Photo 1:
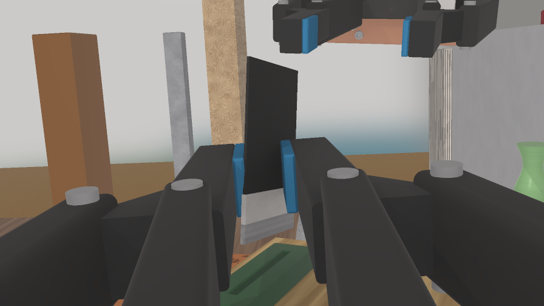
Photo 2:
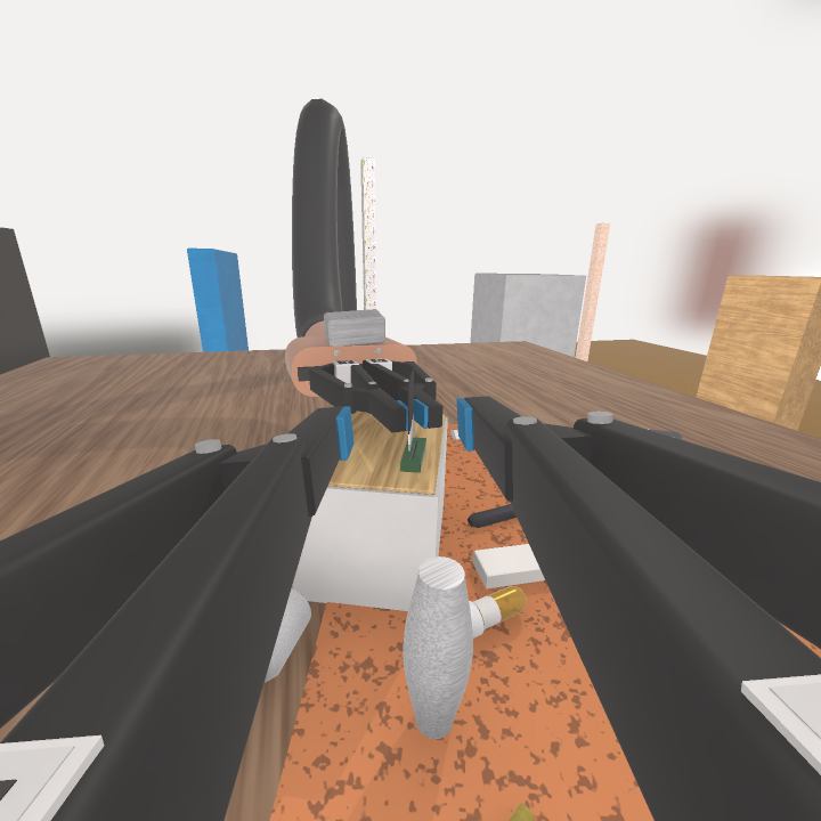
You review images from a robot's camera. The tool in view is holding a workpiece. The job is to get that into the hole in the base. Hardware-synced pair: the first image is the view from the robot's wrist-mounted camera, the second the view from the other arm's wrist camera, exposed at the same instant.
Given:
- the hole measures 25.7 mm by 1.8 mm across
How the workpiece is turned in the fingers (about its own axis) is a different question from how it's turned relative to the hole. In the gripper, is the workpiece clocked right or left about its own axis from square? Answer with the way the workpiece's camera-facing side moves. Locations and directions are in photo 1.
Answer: Left
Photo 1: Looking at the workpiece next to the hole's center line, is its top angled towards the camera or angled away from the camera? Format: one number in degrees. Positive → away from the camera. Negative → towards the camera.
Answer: 8
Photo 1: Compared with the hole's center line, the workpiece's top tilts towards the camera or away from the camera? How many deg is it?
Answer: 8° away
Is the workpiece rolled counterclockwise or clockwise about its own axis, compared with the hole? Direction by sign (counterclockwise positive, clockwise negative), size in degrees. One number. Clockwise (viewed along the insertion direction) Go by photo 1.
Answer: 1
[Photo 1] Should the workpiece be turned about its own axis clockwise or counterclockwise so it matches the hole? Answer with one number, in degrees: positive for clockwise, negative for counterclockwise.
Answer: 1
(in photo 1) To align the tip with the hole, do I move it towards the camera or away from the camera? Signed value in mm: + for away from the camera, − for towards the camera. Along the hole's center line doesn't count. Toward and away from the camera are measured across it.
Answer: -0.8
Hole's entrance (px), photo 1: [262, 270]
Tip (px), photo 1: [269, 235]
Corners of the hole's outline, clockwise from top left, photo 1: [228, 293], [283, 250], [290, 251], [236, 294]
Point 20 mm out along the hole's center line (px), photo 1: [256, 182]
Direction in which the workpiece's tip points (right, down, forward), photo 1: [-0.03, 1.00, 0.03]
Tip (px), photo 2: [411, 437]
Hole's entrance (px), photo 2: [414, 449]
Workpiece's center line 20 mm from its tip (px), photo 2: [411, 405]
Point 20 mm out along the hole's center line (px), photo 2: [415, 416]
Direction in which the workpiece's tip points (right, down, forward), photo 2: [0.02, 0.88, 0.48]
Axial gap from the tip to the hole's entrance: 7.7 mm
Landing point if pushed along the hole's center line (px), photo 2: [411, 450]
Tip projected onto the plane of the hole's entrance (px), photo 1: [271, 268]
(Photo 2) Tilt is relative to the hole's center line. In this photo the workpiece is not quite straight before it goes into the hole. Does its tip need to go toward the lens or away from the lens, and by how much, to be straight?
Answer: Toward the lens, 9°
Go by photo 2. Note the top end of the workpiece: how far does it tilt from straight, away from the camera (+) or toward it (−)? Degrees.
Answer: -9°
